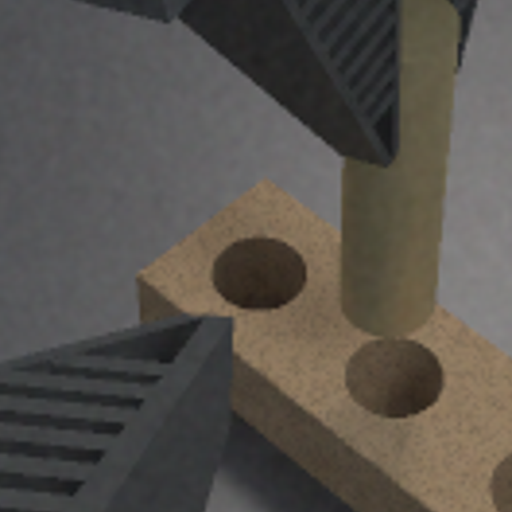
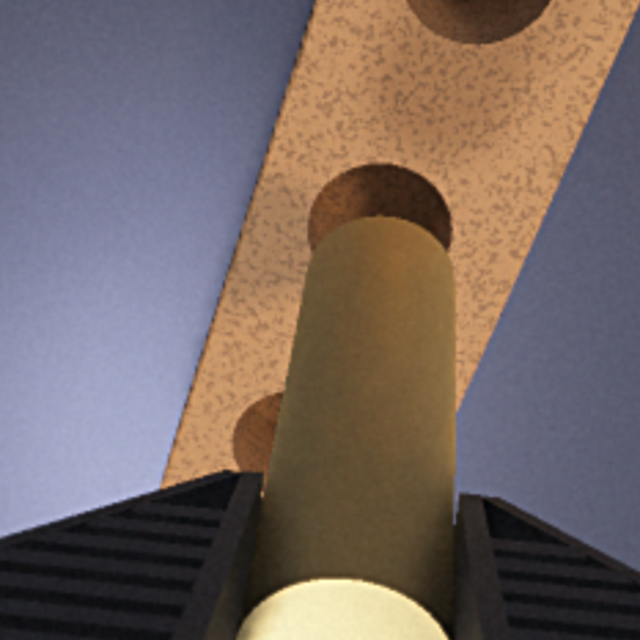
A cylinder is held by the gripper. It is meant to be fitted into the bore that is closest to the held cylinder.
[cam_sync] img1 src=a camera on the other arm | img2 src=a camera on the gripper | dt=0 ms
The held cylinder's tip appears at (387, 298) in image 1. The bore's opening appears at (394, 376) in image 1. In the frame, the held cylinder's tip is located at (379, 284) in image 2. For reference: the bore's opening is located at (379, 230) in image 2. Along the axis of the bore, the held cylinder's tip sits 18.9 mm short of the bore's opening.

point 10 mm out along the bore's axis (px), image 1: (396, 340)
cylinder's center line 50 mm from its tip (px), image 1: (399, 79)
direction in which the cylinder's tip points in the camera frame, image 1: [-0.01, 0.65, 0.76]
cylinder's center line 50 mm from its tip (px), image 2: (352, 572)
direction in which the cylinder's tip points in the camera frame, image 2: [0.14, -0.52, 0.84]
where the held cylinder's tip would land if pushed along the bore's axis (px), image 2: (387, 212)
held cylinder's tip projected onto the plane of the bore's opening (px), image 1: (383, 368)

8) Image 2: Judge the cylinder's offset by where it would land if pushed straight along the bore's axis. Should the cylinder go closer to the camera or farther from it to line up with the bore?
Farther

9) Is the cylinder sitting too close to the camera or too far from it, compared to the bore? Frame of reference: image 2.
Too close

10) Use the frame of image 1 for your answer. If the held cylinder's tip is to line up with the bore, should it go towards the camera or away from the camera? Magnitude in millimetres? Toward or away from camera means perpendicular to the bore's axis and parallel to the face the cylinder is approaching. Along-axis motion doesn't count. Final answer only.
towards, 1.7 mm

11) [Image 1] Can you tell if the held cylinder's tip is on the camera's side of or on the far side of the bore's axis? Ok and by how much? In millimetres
far side, 1.7 mm

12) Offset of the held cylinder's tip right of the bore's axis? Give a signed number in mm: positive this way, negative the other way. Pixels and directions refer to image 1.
-2.0
